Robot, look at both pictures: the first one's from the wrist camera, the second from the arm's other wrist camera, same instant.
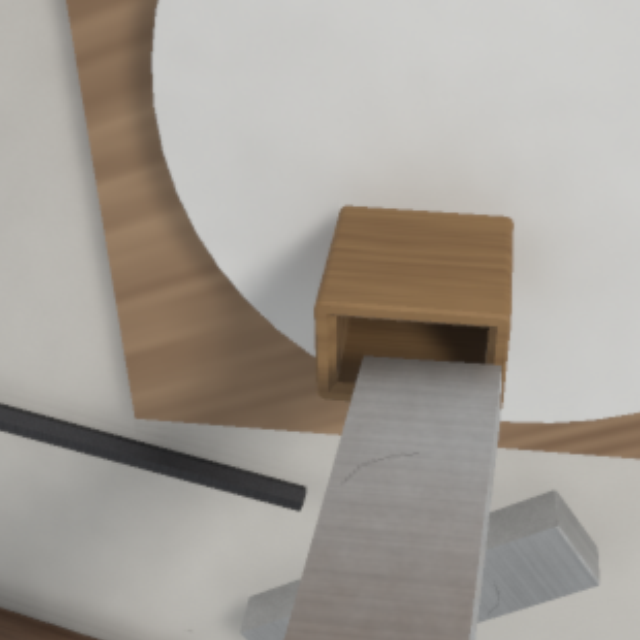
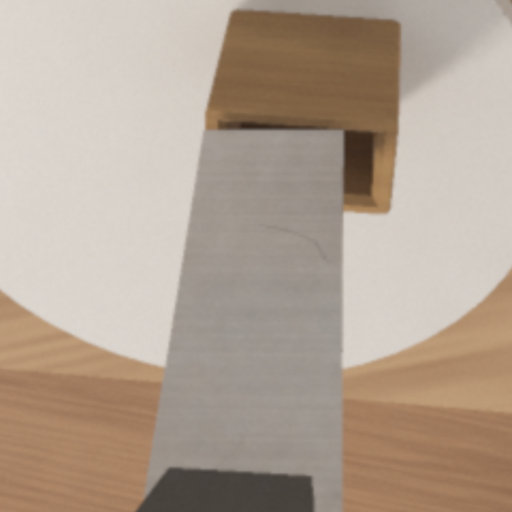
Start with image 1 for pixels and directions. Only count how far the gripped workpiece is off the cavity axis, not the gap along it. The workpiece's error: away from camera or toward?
Away from the camera.
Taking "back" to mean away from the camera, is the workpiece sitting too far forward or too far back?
too far back
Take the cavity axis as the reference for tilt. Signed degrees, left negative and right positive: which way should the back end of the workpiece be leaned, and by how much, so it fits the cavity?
+3.0°
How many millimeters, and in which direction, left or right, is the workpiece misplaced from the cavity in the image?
3.3 mm, right
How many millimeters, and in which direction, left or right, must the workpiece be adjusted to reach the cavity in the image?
3.3 mm, left
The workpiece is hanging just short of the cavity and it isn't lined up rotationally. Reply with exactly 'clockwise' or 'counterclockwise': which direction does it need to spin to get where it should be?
clockwise
